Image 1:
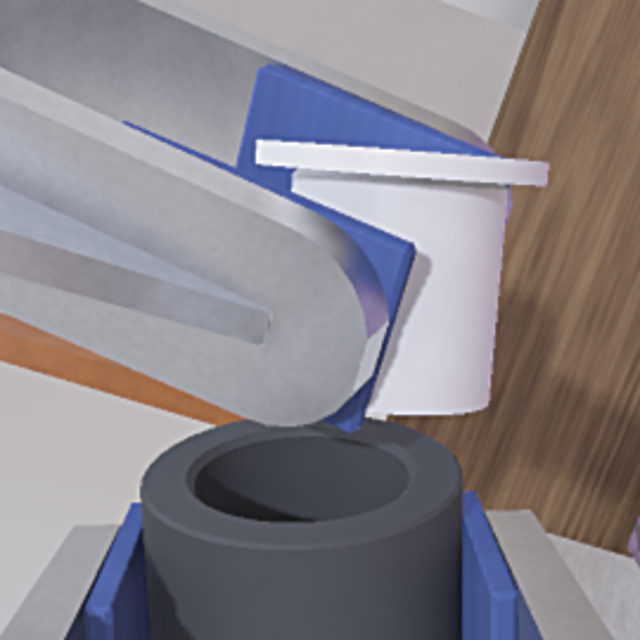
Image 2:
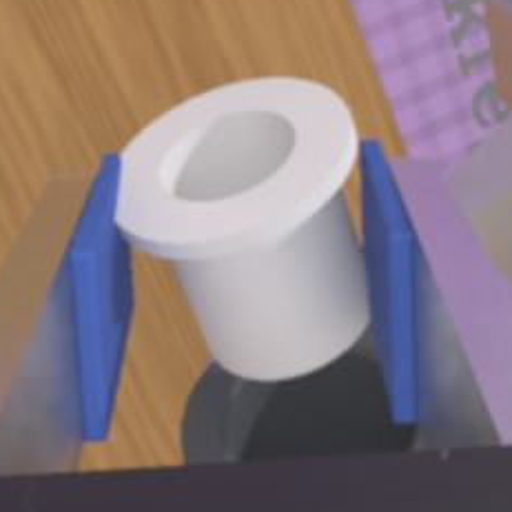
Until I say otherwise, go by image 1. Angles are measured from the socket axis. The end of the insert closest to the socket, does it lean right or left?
It leans left.
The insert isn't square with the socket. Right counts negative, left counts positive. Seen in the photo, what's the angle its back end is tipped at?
-6°
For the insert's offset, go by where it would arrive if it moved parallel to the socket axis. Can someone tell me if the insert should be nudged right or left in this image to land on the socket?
It should be nudged left.
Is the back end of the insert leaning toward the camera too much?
No
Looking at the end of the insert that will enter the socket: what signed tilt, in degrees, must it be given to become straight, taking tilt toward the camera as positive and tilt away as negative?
-10°
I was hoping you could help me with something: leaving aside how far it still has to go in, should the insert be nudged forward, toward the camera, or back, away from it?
back
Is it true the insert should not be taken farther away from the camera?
No
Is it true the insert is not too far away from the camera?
Yes
